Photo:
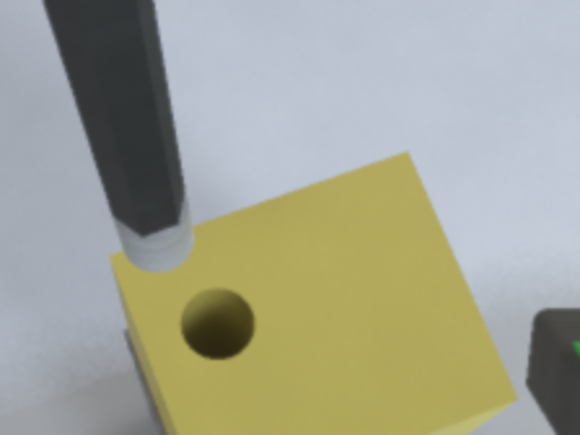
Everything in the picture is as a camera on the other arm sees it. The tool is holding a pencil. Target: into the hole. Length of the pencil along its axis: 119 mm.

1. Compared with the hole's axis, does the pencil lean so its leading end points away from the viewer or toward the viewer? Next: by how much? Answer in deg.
toward, 5 deg
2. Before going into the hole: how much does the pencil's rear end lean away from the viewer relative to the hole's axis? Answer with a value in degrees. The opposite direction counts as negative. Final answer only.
5
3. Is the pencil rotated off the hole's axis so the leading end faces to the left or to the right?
right
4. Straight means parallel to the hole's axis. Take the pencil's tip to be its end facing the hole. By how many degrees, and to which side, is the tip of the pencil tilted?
3° to the right
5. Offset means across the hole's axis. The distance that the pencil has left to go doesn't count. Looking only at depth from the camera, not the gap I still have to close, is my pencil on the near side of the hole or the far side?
It's on the far side.
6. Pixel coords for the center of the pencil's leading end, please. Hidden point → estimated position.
(158, 241)
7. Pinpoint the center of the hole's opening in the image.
(217, 323)
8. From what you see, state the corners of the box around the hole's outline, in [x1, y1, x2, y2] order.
[180, 288, 255, 360]
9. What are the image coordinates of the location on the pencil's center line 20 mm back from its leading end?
(141, 171)
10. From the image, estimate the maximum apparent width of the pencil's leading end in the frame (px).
57 px
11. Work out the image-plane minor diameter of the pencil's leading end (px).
52 px
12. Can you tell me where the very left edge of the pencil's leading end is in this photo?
(129, 243)
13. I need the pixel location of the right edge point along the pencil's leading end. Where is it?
(186, 240)
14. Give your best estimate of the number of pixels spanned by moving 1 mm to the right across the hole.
6.7
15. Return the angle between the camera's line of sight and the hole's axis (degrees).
15 deg
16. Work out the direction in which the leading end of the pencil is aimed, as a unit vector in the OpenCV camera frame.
[-0.01, 0.28, 0.96]
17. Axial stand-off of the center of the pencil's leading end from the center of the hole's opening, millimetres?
16.6 mm
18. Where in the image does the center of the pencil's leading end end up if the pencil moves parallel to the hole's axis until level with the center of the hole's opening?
(162, 279)
